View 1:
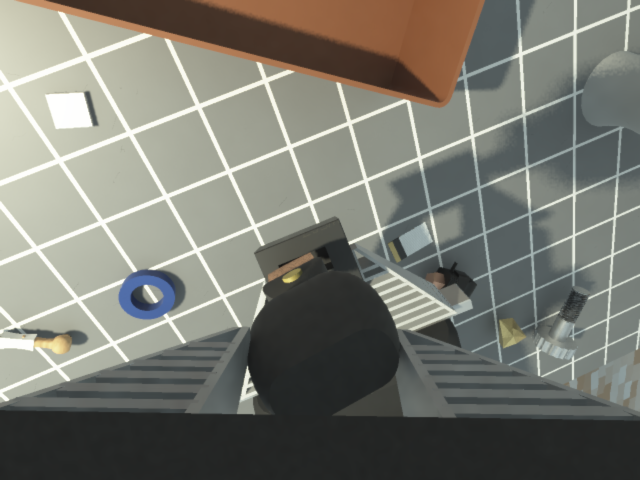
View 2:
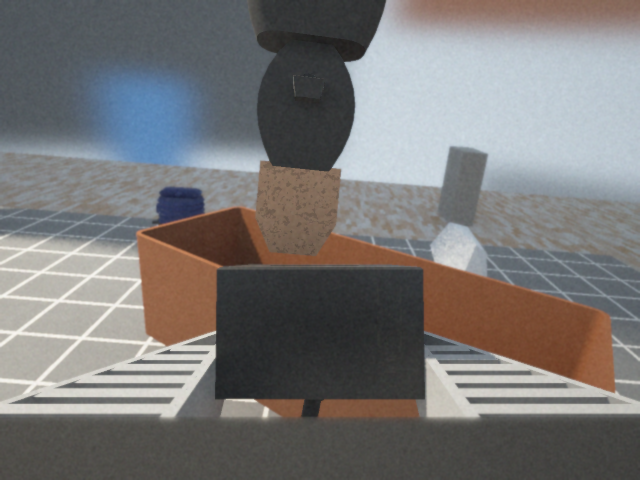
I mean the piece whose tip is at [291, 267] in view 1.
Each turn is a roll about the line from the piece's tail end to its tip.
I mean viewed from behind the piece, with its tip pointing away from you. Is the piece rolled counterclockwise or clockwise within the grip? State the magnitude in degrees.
counterclockwise, 27 degrees
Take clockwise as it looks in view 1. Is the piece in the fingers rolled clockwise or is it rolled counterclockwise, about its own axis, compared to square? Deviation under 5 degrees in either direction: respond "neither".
counterclockwise
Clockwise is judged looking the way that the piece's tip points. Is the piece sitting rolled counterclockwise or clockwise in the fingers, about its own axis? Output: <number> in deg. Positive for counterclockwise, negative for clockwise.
+27
